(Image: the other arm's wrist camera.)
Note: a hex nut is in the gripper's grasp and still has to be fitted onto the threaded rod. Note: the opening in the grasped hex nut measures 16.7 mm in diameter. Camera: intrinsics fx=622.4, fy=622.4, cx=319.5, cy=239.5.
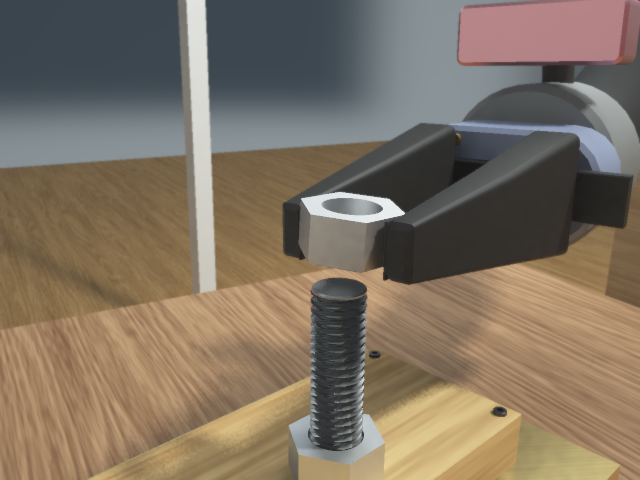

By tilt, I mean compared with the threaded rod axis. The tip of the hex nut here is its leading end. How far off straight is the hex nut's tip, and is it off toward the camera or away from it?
2°, away from the camera

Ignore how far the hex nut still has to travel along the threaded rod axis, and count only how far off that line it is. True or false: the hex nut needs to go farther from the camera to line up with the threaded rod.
False

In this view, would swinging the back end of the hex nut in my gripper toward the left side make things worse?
No

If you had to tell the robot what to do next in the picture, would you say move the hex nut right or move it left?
I'd say move it left.

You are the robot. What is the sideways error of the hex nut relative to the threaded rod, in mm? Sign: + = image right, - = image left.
+2.3 mm
